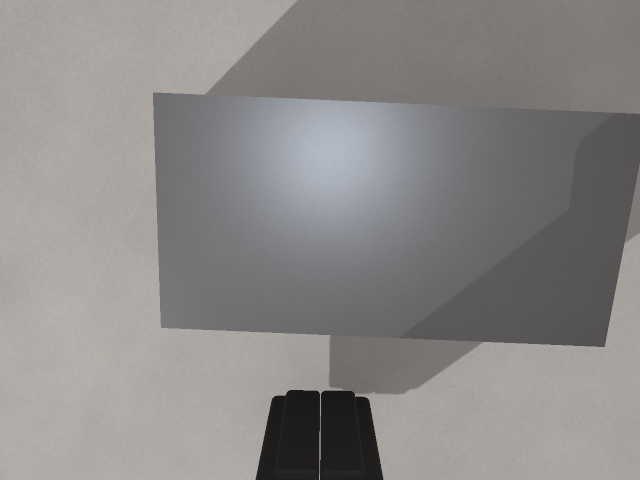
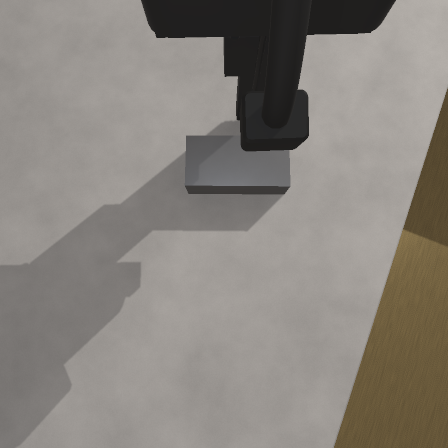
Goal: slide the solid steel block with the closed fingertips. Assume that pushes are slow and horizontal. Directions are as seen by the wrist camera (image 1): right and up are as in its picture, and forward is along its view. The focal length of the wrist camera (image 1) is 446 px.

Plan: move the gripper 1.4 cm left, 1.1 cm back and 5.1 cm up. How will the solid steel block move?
It slides, and turns clockwise by about 30° (seen from above).

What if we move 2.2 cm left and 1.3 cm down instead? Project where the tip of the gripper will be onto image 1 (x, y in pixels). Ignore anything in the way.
(229, 477)

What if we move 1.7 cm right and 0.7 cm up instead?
(388, 394)

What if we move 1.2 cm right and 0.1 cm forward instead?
(369, 423)
